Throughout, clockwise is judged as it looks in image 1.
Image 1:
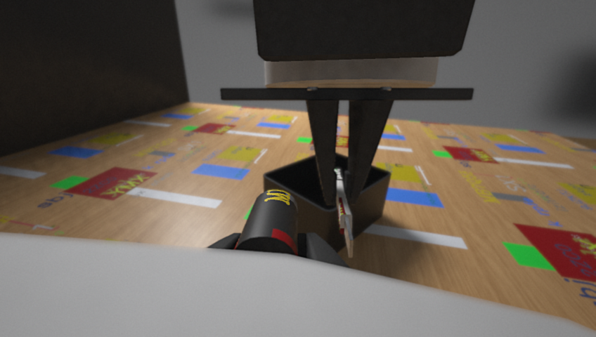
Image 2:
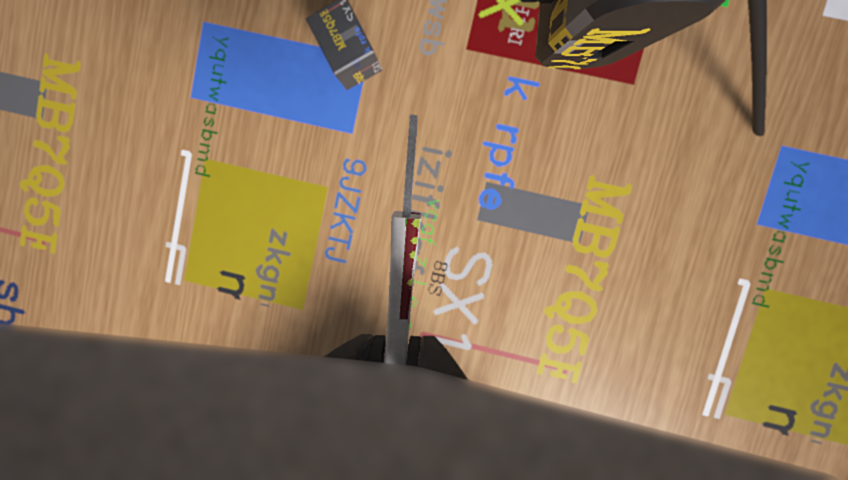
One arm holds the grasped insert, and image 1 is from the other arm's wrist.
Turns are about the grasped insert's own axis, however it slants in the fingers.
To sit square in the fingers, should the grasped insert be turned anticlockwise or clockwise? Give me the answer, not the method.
Clockwise
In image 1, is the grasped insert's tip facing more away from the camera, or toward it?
Toward
